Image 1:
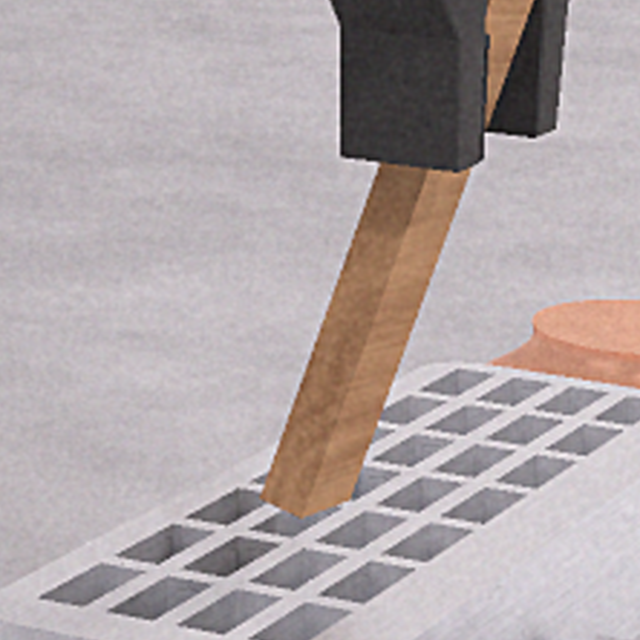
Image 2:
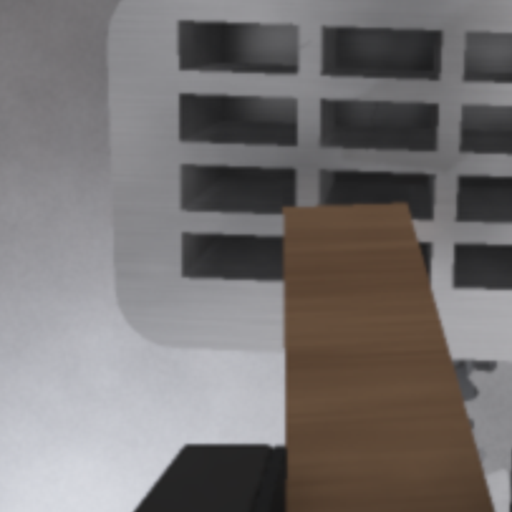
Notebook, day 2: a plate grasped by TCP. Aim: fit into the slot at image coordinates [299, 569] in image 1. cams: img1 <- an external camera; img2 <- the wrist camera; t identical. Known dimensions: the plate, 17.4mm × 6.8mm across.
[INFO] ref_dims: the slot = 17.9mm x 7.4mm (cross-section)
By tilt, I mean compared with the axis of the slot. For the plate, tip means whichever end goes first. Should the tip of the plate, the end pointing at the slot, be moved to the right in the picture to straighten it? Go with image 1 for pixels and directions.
Yes
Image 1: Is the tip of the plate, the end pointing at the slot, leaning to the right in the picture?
No
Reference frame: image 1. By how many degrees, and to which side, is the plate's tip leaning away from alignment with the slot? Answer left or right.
17.2 degrees, left
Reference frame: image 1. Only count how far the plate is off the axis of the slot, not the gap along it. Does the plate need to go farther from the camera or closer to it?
Farther from the camera, by 4.6 mm.
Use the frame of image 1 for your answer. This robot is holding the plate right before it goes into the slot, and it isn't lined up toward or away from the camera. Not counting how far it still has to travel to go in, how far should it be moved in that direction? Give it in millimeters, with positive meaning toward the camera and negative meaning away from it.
-4.6 mm
